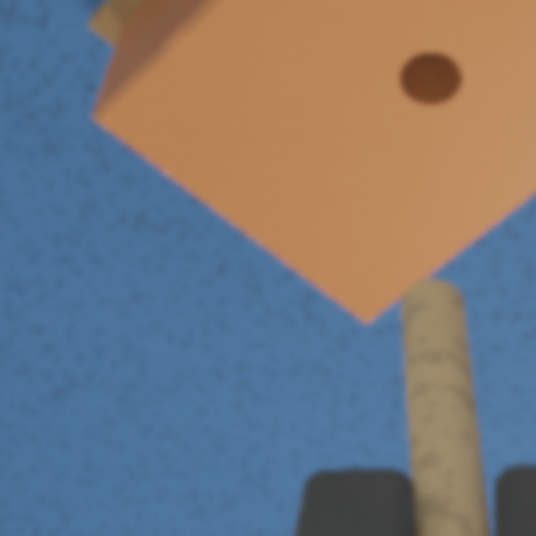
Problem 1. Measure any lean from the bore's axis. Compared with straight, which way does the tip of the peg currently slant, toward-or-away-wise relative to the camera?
Away from the camera

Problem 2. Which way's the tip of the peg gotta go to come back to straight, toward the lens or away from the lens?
Toward

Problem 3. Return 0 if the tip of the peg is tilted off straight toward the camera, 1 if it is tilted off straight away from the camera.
1

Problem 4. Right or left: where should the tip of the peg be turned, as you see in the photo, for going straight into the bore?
right

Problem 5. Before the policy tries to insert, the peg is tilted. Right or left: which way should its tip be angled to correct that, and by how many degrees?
Right, 2 degrees

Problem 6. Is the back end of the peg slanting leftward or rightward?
It slants rightward.

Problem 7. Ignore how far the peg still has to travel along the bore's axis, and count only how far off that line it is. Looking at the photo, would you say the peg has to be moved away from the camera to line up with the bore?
No

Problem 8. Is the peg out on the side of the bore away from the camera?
Yes
